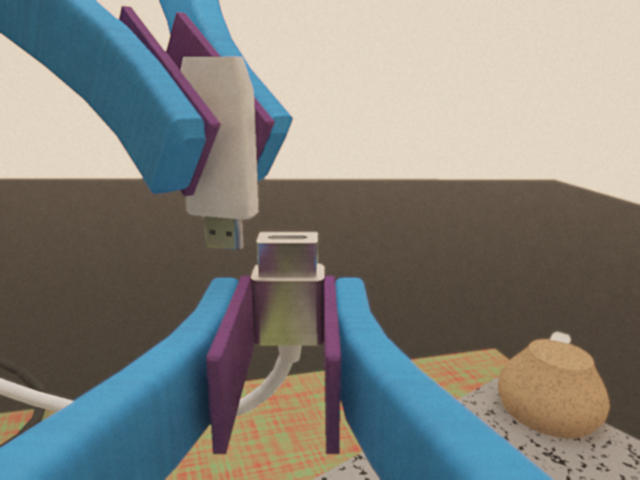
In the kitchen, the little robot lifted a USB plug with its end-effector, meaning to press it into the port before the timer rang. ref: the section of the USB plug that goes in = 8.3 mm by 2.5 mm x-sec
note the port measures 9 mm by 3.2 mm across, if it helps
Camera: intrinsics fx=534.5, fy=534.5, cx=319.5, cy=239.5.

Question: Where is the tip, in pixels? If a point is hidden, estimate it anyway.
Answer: (224, 246)
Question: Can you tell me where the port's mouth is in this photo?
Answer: (287, 237)
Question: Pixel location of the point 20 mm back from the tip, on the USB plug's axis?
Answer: (218, 149)
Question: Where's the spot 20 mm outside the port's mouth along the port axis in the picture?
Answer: (285, 145)
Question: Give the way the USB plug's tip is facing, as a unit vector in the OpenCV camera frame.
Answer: [0.00, 0.95, 0.31]
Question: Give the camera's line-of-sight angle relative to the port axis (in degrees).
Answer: 72°
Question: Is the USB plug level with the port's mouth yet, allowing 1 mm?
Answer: yes
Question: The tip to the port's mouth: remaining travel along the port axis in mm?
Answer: 0.2 mm
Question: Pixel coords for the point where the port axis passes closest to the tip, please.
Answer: (287, 236)
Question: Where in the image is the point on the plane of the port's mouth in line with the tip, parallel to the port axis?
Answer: (224, 247)
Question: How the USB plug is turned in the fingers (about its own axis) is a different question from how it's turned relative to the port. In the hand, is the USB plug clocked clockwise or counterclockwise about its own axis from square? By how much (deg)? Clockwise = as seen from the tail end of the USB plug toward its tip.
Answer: counterclockwise, 28°
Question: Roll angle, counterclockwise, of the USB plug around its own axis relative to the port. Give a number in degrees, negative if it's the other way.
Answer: -17
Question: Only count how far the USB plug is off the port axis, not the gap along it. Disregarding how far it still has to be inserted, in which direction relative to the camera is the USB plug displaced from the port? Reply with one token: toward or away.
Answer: toward
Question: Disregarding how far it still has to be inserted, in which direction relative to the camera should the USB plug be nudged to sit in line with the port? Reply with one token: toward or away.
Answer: away
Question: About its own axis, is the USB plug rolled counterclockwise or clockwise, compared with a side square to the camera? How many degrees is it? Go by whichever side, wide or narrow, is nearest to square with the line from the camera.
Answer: clockwise, 28°
